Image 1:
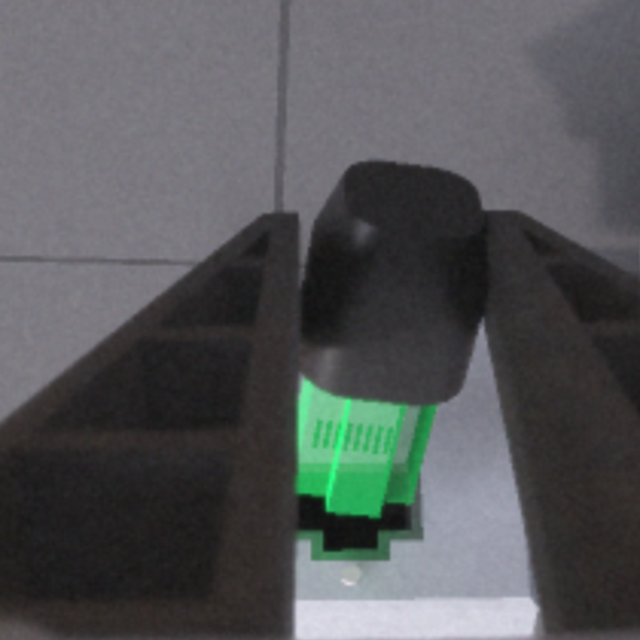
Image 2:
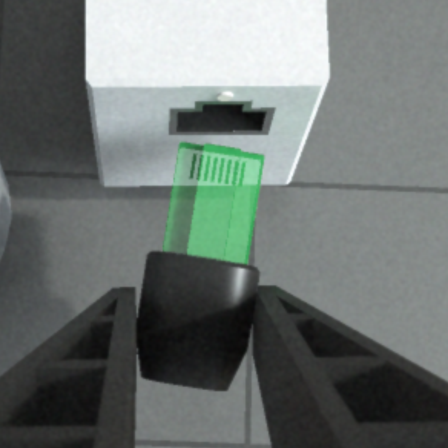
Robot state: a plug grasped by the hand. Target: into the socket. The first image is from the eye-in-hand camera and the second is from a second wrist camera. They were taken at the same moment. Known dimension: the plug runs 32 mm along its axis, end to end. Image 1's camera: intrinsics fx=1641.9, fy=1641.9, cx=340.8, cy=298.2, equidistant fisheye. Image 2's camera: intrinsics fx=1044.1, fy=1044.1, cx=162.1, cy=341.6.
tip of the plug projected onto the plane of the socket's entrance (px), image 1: (349, 500)

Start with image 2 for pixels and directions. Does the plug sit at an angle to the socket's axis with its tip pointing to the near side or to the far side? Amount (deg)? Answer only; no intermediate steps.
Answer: near side, 13.7 degrees

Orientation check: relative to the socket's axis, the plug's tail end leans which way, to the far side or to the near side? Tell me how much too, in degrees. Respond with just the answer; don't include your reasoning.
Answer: far side, 13.7 degrees
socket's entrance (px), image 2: (220, 121)
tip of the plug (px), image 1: (350, 477)
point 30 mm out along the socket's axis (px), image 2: (225, 334)
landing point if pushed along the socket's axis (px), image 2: (220, 121)
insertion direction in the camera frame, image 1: [0.00, 0.64, 0.77]
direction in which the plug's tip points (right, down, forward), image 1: [-0.16, 0.80, 0.58]
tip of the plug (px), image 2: (221, 151)
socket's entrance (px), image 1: (349, 501)
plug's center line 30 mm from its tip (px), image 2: (186, 366)
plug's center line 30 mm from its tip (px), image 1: (408, 219)

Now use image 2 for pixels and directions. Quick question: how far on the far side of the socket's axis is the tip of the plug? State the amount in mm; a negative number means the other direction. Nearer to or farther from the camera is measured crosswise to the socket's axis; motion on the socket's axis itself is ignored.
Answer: 0
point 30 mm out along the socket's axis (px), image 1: (351, 309)

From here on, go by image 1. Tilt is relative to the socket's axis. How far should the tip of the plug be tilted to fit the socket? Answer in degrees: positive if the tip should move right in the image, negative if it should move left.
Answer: +9.3°

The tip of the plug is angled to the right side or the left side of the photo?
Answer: It is angled to the left side.
